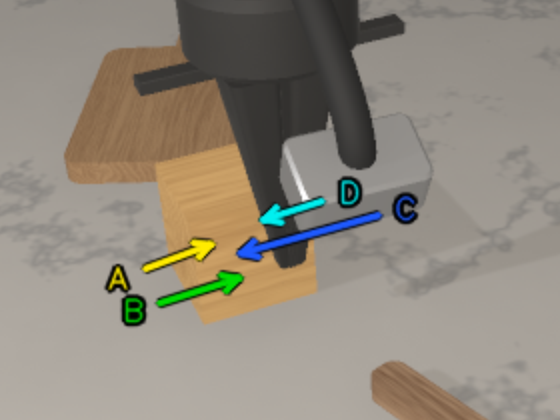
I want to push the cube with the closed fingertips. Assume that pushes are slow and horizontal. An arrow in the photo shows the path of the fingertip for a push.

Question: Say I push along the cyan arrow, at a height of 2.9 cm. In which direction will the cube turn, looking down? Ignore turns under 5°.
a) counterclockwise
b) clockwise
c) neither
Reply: c

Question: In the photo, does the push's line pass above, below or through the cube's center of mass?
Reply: Through it

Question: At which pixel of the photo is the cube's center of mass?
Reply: (236, 228)

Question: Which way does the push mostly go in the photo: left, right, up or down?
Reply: left
